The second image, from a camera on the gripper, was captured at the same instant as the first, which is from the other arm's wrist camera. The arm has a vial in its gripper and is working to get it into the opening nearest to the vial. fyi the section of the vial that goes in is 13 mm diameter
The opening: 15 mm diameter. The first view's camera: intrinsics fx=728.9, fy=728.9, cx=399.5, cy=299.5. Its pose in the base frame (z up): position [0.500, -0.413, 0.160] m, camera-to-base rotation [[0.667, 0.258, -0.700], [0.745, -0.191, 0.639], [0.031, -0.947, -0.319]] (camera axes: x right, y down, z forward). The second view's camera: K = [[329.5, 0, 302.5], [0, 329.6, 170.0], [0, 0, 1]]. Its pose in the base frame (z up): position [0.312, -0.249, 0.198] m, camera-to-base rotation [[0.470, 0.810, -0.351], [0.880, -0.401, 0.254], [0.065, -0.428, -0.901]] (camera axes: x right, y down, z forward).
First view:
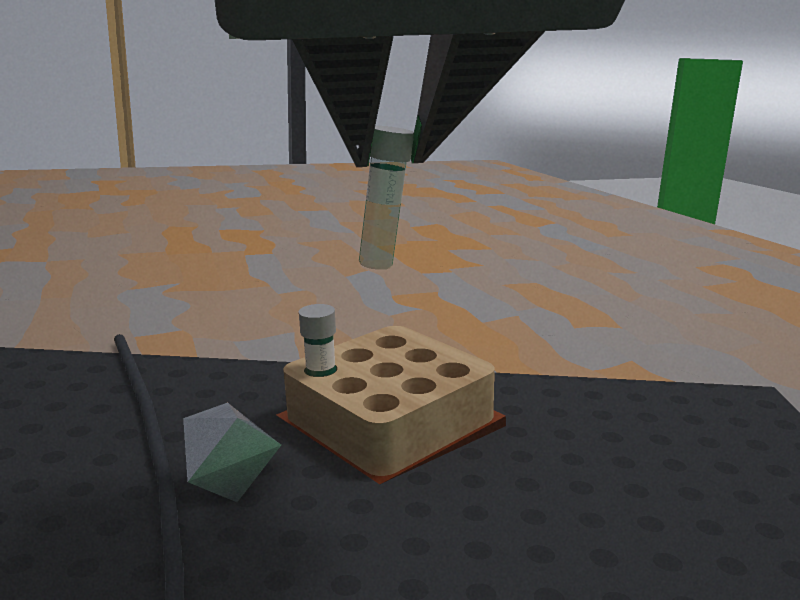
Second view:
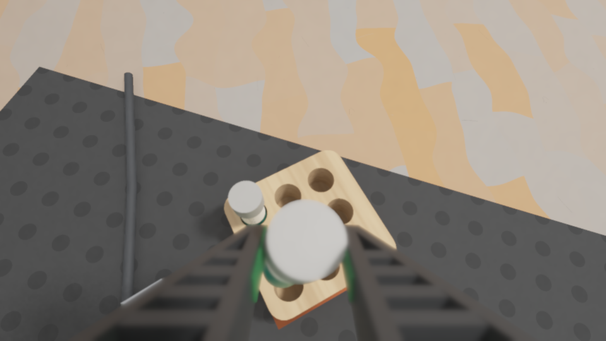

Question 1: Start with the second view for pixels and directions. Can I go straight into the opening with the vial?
Not yet. Swing the vial's tail end 9° to the left, pivoting on its tip. Move the vial 1.4 mm toward the bottom of the picture. Then guide it straight in.
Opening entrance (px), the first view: (381, 402)
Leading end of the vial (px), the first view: (375, 264)
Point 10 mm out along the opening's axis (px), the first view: (380, 380)
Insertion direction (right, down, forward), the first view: [0.02, 0.93, 0.36]
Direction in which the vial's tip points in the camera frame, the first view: [-0.13, 0.93, 0.34]
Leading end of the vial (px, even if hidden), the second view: (281, 267)
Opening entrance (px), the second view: (288, 285)
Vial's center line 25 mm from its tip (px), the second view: (291, 257)
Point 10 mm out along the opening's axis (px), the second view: (287, 284)
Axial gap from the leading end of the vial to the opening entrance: 58.8 mm
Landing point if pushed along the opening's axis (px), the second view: (288, 282)
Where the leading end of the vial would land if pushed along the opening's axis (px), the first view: (380, 401)
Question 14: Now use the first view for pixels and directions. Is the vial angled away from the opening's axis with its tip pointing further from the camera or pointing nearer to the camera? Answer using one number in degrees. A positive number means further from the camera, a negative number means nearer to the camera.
-1
